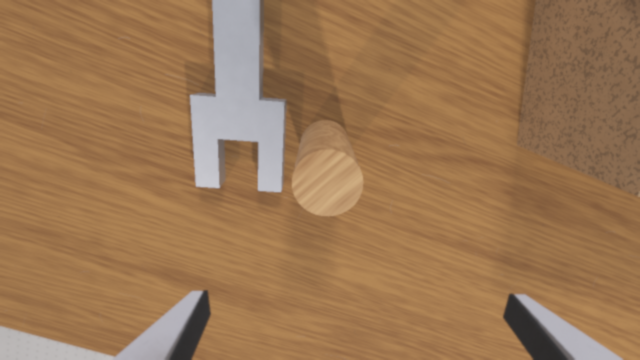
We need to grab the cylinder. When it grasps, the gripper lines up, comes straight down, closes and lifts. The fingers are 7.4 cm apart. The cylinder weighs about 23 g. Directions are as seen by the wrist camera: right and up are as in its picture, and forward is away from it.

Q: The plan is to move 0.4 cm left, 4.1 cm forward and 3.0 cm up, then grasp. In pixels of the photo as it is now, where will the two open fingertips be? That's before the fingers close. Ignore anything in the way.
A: (236, 180) and (432, 183)

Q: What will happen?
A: The fingers miss it, and close on air.

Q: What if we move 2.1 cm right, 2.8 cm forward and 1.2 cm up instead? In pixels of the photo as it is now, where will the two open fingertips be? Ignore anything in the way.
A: (300, 233) and (517, 236)

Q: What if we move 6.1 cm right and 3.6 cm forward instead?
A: (413, 263) and (615, 266)

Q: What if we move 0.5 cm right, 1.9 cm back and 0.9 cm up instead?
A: (202, 292) and (592, 297)

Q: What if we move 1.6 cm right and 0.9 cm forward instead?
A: (277, 290) and (543, 292)
